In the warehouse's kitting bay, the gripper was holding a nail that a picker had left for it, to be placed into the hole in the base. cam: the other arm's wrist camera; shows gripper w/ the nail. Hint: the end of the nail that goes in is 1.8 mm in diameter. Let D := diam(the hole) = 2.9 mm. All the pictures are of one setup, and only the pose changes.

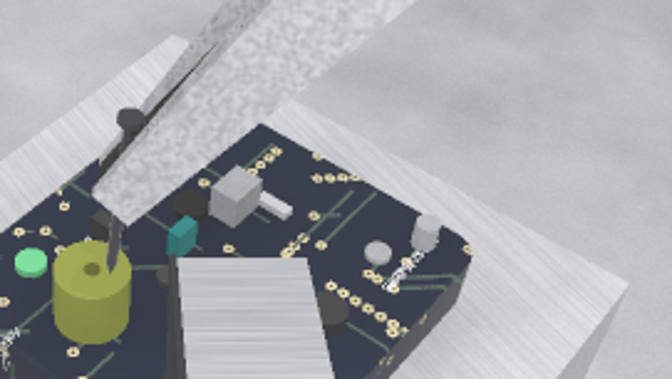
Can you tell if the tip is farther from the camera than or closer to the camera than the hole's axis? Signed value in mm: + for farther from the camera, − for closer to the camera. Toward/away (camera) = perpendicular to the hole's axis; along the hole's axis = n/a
-5.4

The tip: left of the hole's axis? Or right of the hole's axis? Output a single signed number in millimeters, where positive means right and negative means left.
2.9

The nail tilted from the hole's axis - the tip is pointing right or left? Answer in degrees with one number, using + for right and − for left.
-4

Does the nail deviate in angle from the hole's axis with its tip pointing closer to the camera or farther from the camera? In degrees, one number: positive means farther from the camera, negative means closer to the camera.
-3

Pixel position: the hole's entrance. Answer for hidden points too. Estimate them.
(92, 269)

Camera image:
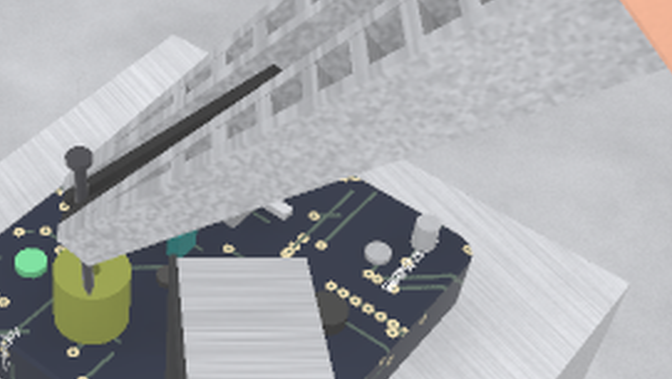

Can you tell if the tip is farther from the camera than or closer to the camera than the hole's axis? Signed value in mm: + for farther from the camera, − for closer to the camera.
-7.3

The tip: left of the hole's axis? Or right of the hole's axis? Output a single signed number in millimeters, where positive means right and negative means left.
-0.4

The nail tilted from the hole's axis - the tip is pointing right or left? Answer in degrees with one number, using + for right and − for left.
3

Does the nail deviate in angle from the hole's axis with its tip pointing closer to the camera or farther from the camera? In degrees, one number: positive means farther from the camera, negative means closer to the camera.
2

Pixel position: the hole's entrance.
(92, 269)

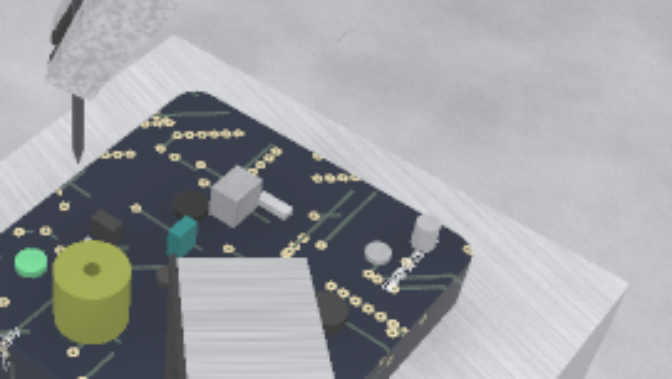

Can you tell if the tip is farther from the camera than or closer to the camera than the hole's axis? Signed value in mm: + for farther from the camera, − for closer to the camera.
1.8

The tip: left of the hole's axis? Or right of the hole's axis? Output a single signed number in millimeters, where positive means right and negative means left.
-2.3

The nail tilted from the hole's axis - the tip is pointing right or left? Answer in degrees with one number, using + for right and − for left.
0

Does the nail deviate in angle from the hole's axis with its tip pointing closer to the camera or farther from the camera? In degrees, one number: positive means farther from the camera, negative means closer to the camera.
-6

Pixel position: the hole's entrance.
(92, 269)

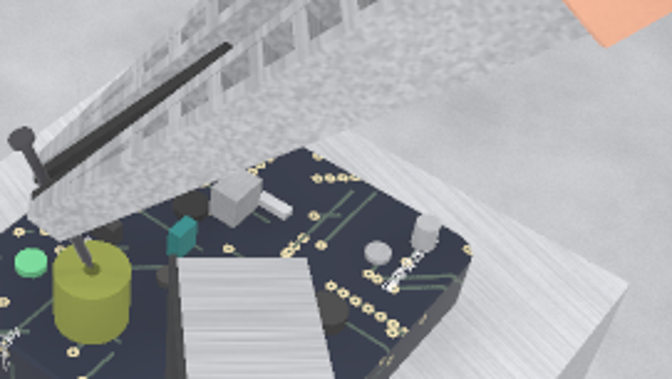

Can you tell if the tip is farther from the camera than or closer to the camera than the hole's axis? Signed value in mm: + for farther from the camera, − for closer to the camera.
0.0

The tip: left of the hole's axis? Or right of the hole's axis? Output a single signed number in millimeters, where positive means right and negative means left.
0.0

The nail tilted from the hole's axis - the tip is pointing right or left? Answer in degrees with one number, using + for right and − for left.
19

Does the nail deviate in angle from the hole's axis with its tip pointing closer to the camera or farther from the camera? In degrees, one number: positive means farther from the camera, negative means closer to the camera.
2

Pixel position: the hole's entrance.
(92, 269)

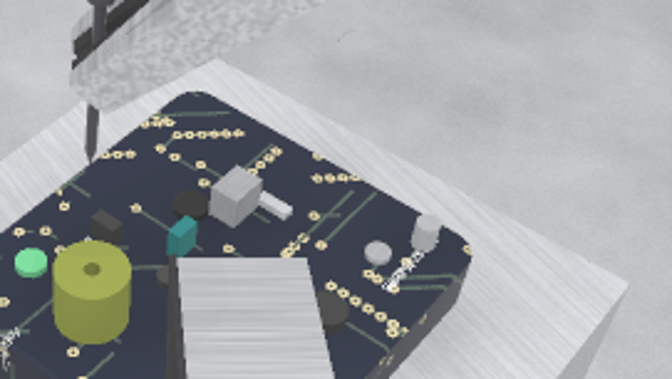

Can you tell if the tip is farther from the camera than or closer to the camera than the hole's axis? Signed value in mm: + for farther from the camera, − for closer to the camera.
0.0

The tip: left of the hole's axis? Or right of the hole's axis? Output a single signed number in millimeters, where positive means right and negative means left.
-0.5

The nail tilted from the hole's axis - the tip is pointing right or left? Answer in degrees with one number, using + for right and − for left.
-2

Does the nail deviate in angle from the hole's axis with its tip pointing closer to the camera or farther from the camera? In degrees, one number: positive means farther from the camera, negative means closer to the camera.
1

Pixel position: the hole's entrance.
(92, 269)
